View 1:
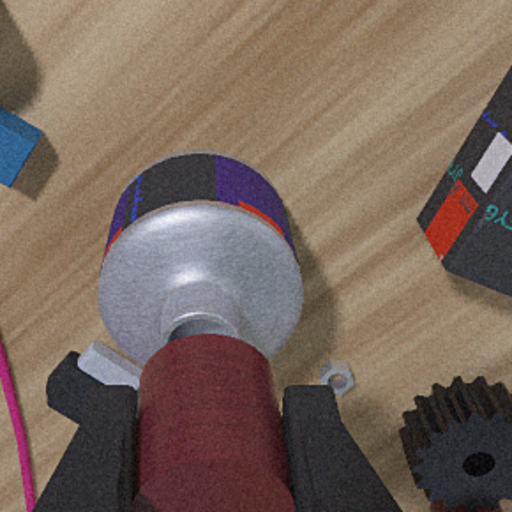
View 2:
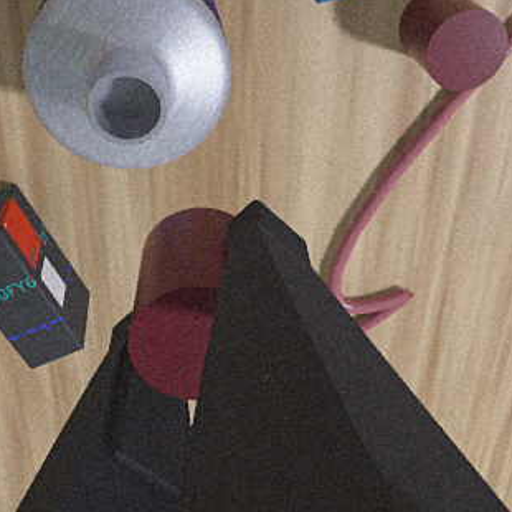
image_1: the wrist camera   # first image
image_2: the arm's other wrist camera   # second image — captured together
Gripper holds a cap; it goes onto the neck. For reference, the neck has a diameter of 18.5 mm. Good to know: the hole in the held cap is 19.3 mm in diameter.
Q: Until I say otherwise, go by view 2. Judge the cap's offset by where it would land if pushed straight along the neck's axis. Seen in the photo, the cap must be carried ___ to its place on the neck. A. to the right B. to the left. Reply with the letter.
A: B
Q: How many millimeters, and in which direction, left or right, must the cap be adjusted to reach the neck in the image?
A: 14.2 mm, left
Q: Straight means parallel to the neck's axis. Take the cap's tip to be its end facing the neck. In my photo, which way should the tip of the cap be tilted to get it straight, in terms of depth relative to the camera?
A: Toward the camera
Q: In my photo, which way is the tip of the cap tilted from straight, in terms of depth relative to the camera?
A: Away from the camera
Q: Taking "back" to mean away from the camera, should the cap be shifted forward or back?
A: forward
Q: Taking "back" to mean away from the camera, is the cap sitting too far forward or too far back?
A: too far back
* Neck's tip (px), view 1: (200, 347)
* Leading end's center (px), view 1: (207, 385)
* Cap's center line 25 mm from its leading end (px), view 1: (212, 508)
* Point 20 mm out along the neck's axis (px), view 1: (200, 404)
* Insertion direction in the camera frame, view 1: [0.02, -0.44, 0.90]
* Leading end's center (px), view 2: (202, 260)
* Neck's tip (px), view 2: (127, 108)
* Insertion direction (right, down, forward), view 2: [-0.10, -0.52, 0.85]
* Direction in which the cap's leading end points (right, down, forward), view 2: [-0.03, -0.49, 0.87]
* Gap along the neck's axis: 40.2 mm
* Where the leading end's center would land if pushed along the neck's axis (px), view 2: (191, 165)
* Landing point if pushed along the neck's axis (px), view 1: (205, 268)
